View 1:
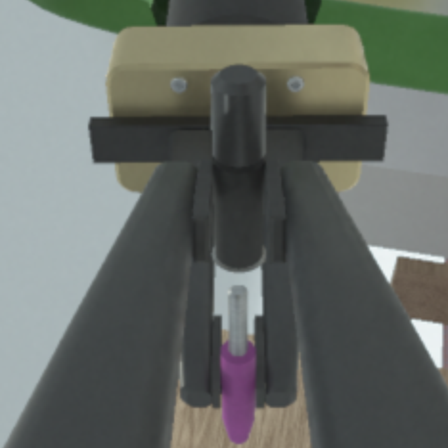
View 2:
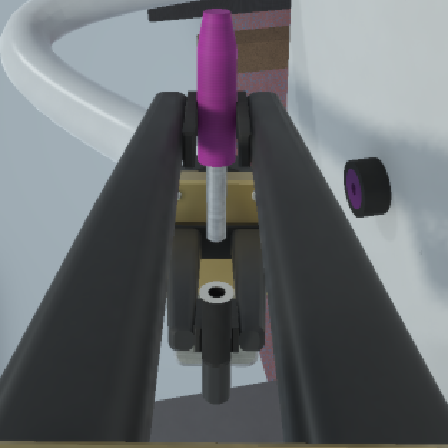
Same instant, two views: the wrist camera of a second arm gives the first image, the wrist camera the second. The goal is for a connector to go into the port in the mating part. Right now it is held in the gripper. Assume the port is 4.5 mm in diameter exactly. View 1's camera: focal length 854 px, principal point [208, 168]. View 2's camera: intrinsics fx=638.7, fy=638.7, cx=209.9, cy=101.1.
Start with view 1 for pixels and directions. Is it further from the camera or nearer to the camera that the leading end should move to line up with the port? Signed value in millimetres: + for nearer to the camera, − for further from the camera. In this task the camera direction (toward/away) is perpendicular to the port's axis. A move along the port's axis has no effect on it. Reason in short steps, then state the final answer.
Leading end at [238, 289], port at [239, 253]
Gap along the axis ≈ 27.9 mm
Pushed straight in, it lands at [237, 178]
Its miss has a component of 75.0 px further from the camera
Scale that way ≈ 3.79 px/mm
Offset = 75.0 / 3.79 = 19.8 mm
Answer: 19.8
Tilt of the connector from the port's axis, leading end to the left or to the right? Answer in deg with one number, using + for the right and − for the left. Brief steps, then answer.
Leading end at [238, 289]
30 mm back along its center line: [238, 387]
If it were straight, that would be at [238, 387]
The difference has a component of 0.0 px to the right
At about 4.56 px/mm, that's 0.0 / 4.56 = 0.0 mm
Its rear end leans asin(0.0 / 30) = 0° that way
Answer: 0
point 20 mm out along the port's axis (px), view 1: [239, 338]
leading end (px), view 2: [216, 238]
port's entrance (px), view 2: [216, 292]
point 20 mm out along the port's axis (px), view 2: [217, 222]
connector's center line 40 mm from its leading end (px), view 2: [217, 49]
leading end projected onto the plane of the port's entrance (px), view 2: [215, 348]
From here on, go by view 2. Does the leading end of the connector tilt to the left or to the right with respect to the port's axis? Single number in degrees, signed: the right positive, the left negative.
0
